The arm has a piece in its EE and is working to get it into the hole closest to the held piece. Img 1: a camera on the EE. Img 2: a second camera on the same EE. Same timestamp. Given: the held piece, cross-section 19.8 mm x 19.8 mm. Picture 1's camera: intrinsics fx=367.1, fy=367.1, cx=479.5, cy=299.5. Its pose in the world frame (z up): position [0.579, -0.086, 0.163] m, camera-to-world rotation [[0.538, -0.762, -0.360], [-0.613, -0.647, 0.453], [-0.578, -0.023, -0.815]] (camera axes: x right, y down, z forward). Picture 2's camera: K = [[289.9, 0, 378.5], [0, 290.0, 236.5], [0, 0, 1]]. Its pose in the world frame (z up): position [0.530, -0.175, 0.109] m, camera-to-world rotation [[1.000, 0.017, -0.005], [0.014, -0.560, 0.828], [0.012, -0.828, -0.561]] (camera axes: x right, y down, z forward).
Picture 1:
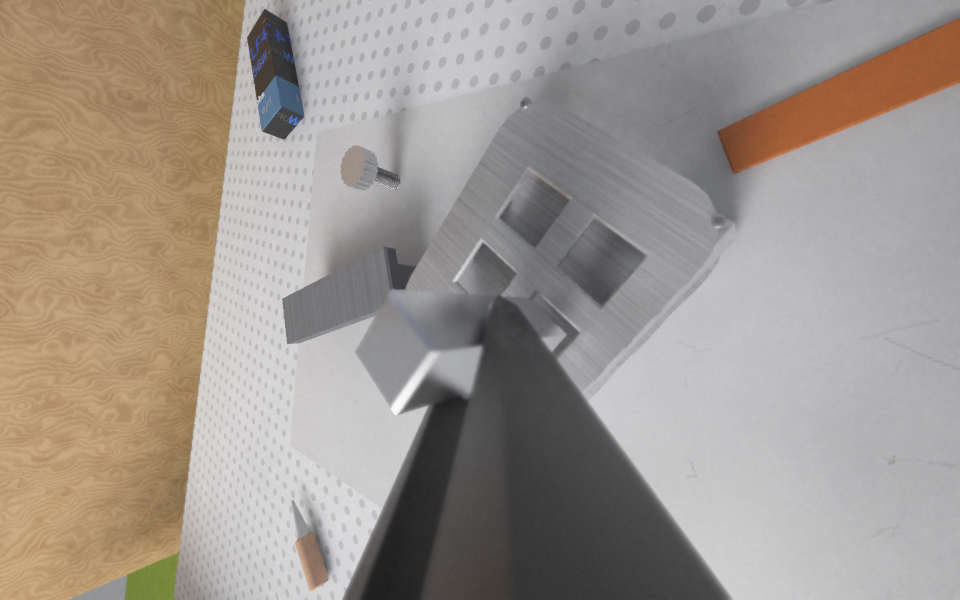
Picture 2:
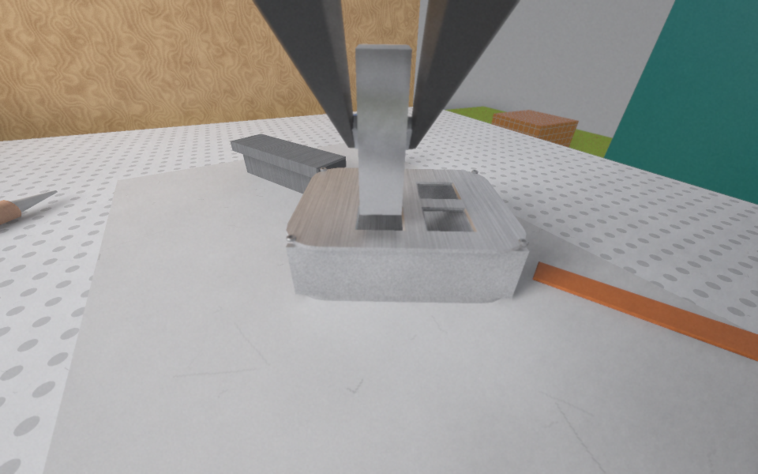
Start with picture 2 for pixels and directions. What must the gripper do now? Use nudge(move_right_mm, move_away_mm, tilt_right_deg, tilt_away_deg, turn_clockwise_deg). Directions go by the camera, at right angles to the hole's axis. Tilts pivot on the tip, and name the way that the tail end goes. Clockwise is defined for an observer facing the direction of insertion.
nudge(-0.1, 0.9, 0, 0, 0)
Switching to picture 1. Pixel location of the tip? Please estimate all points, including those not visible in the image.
(532, 335)
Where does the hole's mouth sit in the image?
(538, 332)
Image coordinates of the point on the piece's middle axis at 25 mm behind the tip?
(496, 339)
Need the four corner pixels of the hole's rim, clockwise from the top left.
(536, 292), (578, 331), (541, 374), (503, 334)
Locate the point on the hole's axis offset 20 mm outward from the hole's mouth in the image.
(512, 335)
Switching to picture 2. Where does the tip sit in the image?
(380, 207)
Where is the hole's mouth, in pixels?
(380, 217)
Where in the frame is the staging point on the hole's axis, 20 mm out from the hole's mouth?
(381, 181)
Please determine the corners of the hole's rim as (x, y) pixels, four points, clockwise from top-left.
(360, 206), (401, 207), (403, 229), (357, 228)
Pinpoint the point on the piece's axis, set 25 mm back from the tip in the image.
(381, 158)
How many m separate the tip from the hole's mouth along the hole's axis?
0.007 m
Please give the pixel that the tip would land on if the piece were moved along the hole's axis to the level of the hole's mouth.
(380, 218)
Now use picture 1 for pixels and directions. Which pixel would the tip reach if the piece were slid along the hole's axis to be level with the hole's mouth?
(540, 334)
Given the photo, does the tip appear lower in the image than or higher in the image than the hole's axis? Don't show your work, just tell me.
lower
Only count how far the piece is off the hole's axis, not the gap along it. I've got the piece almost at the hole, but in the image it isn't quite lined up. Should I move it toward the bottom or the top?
top
